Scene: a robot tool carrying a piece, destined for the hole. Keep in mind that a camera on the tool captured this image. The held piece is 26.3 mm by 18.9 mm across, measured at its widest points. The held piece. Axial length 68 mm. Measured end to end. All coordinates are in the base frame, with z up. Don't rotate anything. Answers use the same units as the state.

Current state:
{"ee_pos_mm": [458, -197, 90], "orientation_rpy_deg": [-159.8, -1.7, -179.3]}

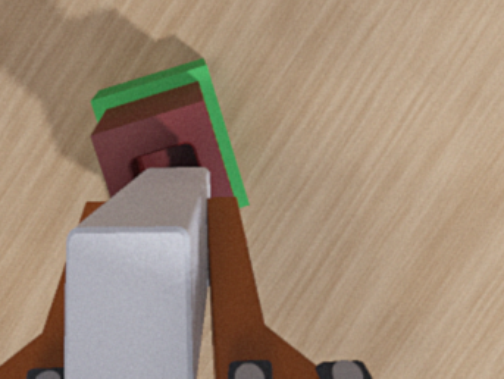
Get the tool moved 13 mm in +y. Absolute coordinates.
[458, -184, 90]
